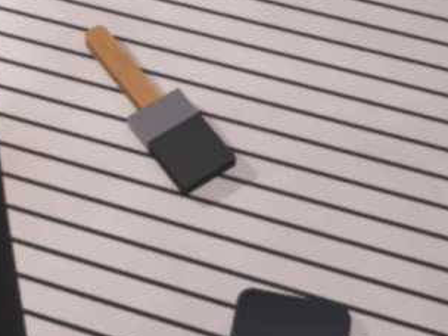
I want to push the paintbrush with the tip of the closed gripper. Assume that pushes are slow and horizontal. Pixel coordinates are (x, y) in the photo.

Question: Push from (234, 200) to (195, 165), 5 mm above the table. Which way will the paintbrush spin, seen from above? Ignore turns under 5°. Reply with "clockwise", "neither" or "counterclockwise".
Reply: neither
